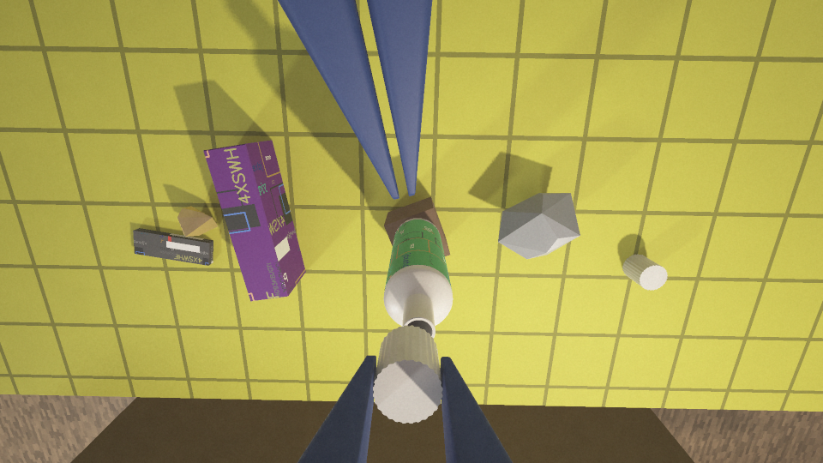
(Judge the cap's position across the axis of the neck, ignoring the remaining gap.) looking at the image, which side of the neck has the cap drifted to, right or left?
left
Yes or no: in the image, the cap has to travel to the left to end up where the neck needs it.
No
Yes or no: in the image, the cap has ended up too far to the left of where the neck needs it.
Yes
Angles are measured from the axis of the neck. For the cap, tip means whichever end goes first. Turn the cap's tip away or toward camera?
toward
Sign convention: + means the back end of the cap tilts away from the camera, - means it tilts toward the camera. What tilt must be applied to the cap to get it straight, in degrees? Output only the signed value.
+7
